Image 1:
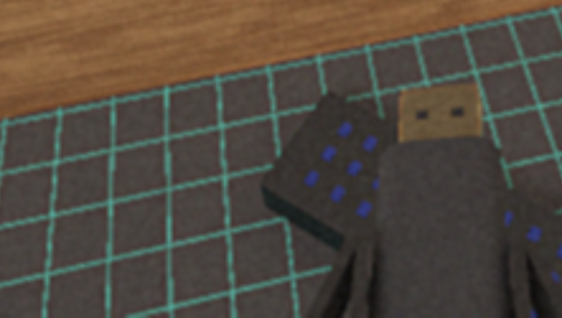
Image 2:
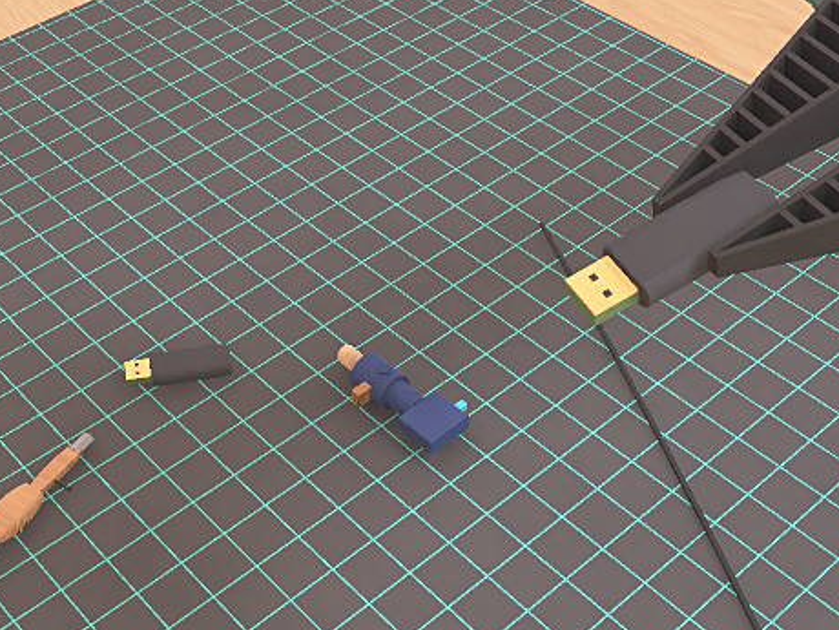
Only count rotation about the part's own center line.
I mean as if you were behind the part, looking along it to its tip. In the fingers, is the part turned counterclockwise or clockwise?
counterclockwise
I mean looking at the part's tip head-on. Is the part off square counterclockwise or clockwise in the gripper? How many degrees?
7° clockwise
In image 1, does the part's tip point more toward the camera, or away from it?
away
